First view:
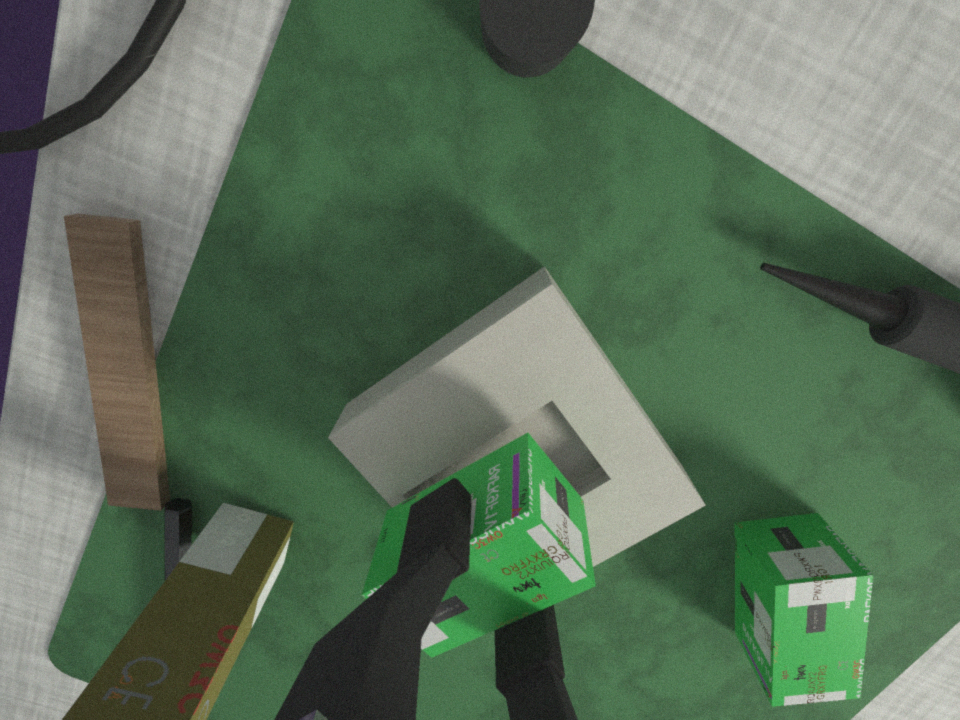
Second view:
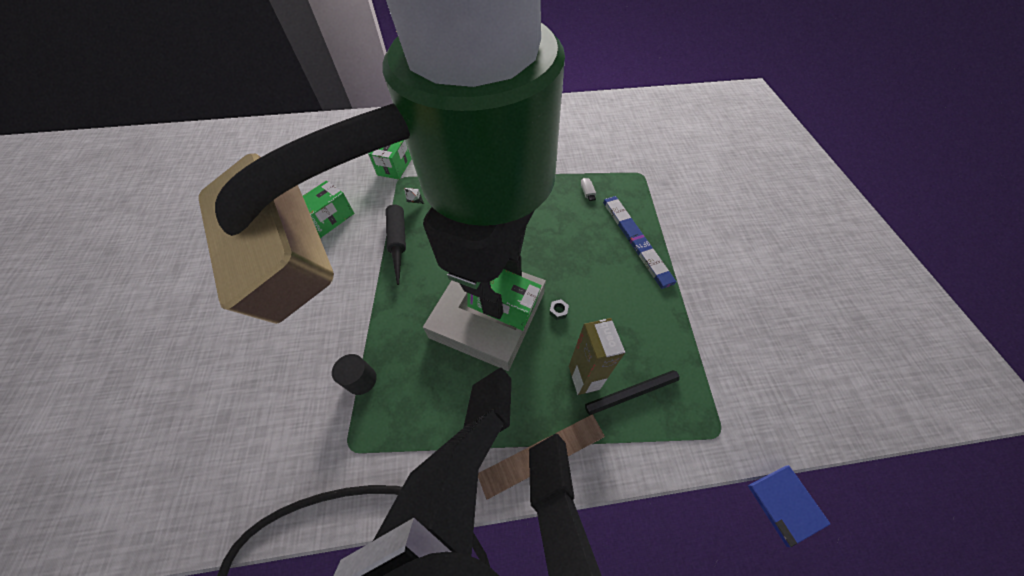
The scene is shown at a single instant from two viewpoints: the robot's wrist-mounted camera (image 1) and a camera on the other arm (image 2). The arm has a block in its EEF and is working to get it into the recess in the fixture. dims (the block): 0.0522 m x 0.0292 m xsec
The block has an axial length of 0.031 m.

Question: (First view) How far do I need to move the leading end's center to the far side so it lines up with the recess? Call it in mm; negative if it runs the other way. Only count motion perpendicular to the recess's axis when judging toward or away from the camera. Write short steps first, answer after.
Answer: The first view: leading end at [483, 505], recess at [505, 487]
The second view: leading end at [501, 305], recess at [494, 303]
Let g be the gap along the axis, d the offset away from the first view's camera, and s the offset to the right in the first view
s ≈ -6.9 mm
In the first view it looks 5.1 mm out along the axis: 0.55 g + 0.83 d + 0.03 s = 5.1
In the second view it looks 6.4 mm across the axis (right is positive): 0.91 d - 0.42 s = 6.4
Solving: g = 3.8 mm, d = 3.8 mm
Final answer: -3.8

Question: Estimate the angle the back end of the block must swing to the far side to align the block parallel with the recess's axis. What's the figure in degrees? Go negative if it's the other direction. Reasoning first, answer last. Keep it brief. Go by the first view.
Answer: If it were straight, the block would be seen about 35° from end-on
It's seen about 42° from end-on
Its back end leans 42 - 35 = 7° to the far side, so its leading end points to the near side
Final answer: -7

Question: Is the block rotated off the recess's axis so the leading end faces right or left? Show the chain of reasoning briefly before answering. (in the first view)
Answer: Leading end at [483, 505]
30 mm back along its center line: [476, 586]
If it were straight, that would be at [481, 576]
The difference has a component of 5.7 px left
At about 3.94 px/mm, that's 5.7 / 3.94 = 1.4 mm
Its back end leans asin(1.4 / 30) = 3° that way, so its leading end points right
Final answer: right
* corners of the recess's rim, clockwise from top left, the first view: [402, 495], [552, 400], [611, 479], [464, 564]
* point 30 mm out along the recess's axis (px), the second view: [492, 285]
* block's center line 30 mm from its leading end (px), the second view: [505, 286]
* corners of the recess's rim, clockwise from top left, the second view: [474, 279], [530, 299], [515, 330], [458, 307]
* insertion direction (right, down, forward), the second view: [-0.01, 0.51, 0.86]
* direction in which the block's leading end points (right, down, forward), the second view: [-0.13, 0.53, 0.84]
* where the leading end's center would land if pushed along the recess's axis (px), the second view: [502, 307]
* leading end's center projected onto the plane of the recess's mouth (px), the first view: [483, 498]

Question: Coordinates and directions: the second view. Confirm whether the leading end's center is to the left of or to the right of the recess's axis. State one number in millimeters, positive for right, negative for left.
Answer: 6.4

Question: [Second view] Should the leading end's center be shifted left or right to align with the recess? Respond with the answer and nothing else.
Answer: left

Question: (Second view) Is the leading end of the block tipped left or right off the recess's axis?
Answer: left
